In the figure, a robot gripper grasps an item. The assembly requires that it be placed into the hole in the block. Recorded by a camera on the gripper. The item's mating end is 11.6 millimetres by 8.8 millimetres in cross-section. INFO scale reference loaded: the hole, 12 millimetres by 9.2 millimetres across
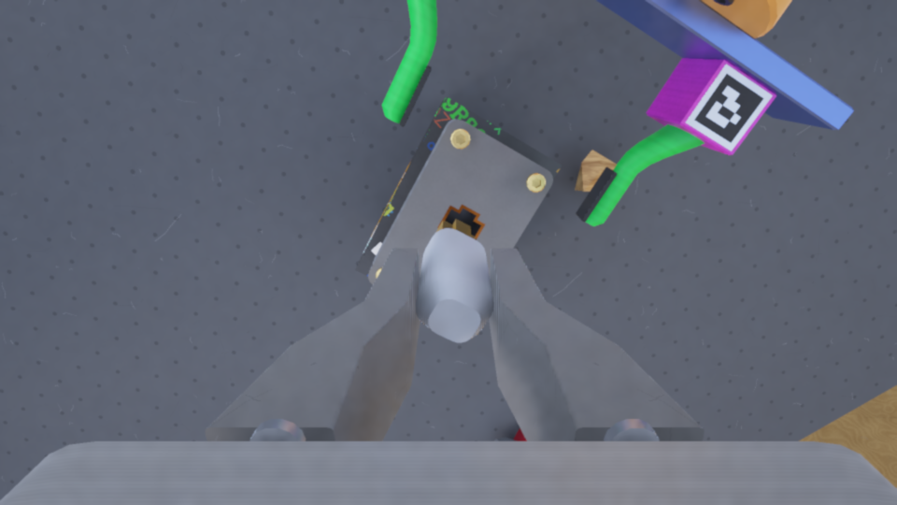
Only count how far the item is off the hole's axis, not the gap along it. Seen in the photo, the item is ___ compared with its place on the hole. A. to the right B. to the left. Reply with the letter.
B

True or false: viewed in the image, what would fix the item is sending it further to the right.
True

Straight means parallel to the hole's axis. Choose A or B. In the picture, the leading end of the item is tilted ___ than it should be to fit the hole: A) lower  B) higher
B

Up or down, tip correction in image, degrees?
Down 5°

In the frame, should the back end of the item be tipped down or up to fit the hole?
up

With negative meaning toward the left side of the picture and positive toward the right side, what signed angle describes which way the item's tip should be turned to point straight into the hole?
-3°

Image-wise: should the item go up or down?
Down

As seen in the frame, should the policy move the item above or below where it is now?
Below

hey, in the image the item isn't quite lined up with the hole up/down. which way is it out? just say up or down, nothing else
up
